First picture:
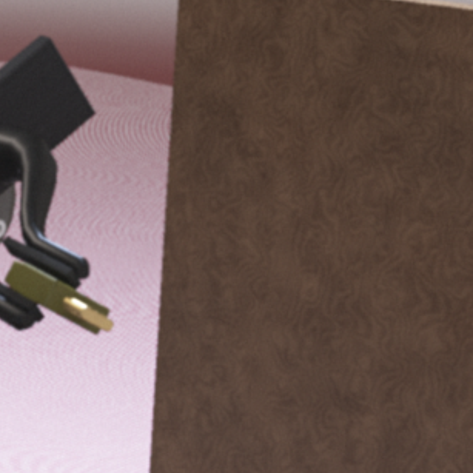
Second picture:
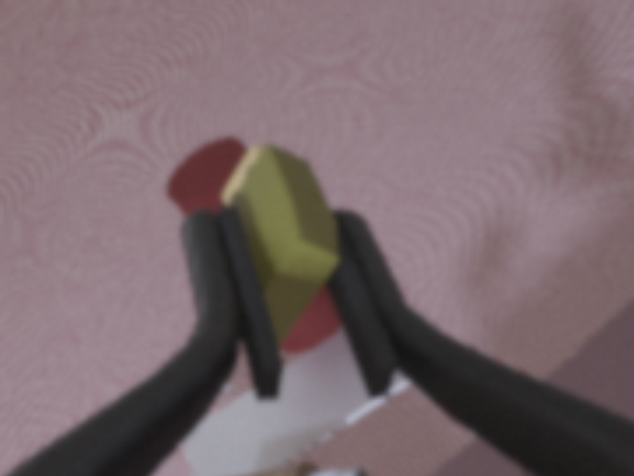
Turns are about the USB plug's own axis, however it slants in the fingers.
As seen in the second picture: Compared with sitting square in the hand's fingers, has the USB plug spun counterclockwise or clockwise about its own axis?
Clockwise
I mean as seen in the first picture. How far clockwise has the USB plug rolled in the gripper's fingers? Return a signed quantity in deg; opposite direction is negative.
-24.6
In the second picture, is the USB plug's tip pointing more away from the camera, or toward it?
Away
